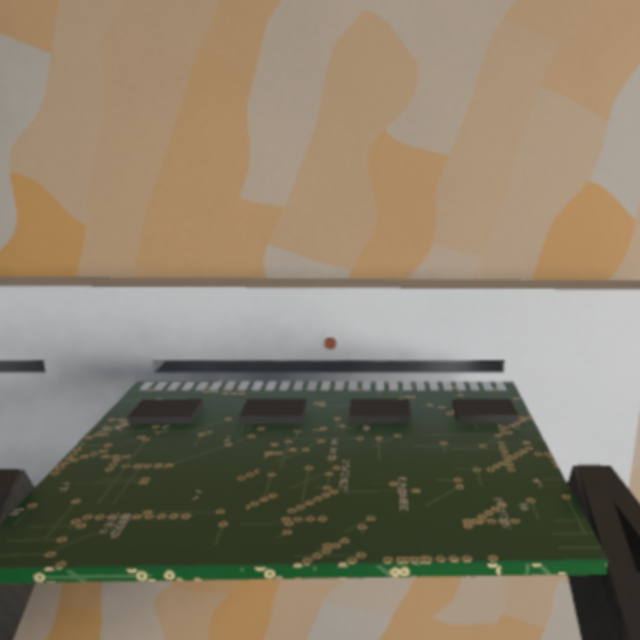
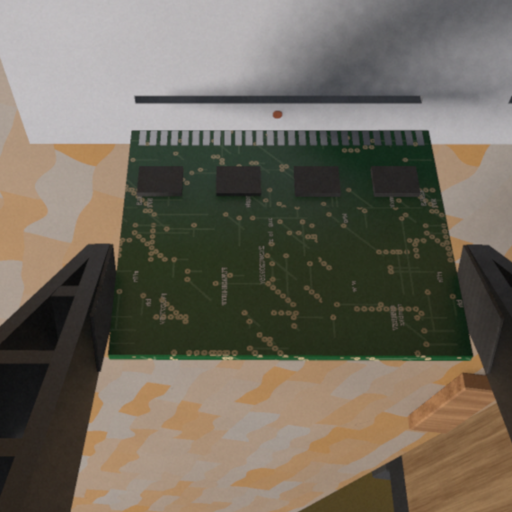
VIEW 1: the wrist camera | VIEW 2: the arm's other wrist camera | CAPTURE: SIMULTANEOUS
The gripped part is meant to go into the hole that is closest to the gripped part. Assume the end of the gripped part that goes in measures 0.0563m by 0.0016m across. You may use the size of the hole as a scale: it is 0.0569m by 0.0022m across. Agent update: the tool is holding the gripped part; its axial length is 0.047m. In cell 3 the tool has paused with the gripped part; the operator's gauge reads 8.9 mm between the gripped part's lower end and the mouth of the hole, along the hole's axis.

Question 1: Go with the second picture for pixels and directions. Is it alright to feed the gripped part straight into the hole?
Yes. It's lined up and straight, so guide it straight in.

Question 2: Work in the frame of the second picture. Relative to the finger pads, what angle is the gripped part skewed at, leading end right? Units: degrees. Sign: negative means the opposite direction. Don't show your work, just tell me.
0.0

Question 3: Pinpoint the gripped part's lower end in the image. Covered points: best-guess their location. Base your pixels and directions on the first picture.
[327, 385]

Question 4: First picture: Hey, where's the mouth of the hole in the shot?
[331, 366]

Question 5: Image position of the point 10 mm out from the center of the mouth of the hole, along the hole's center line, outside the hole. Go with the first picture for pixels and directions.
[326, 387]

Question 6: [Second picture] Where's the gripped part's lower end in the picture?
[279, 132]

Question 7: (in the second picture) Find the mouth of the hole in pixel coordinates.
[278, 99]

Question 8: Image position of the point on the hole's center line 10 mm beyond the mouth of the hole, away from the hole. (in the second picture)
[280, 137]

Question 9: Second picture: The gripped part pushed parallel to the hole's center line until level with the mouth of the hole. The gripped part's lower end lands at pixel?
[278, 98]

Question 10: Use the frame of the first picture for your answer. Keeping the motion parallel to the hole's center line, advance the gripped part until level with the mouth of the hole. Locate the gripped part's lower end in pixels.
[331, 367]

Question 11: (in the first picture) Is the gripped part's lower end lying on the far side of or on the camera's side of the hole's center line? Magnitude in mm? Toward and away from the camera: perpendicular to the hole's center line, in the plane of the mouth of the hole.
0.2 mm to the far side

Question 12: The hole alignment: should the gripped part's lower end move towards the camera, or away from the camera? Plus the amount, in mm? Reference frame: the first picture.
0.2 mm towards
